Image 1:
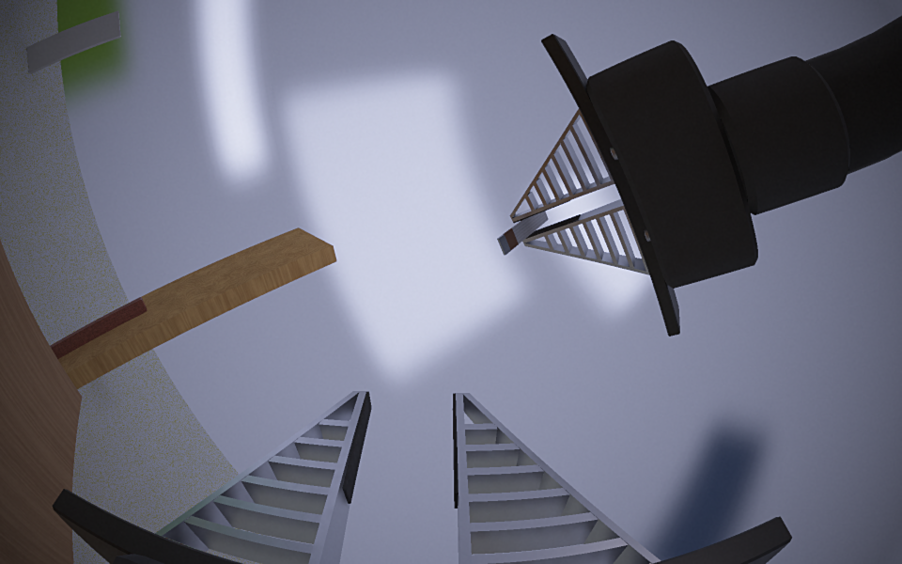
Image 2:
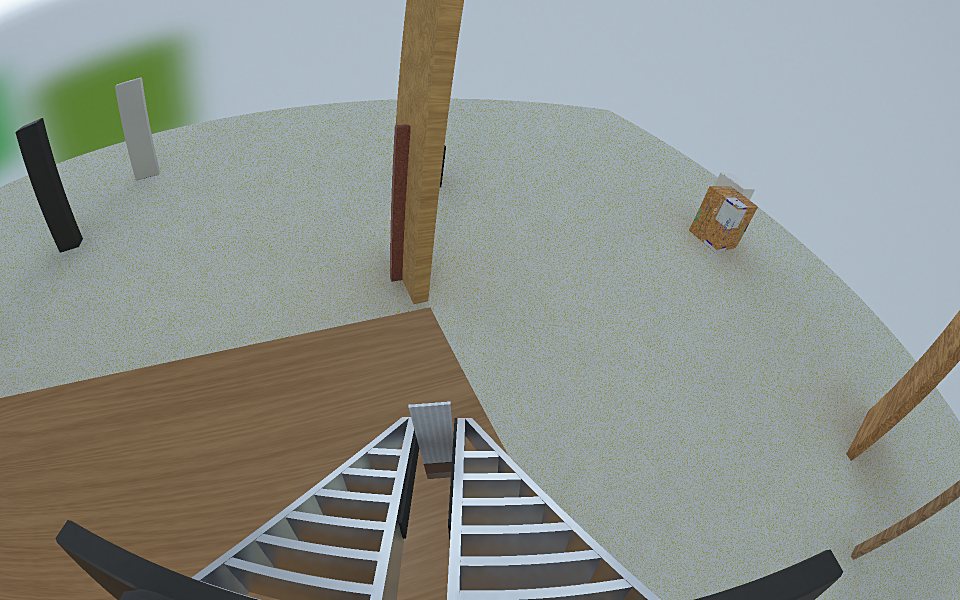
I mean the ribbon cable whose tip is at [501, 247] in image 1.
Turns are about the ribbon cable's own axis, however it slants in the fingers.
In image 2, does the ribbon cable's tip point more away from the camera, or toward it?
Away

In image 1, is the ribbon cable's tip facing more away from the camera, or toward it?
Toward

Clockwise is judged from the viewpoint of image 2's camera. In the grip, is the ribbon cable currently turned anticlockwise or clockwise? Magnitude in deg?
7° anticlockwise

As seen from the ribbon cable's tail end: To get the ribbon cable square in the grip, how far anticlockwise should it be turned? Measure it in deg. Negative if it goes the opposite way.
-7
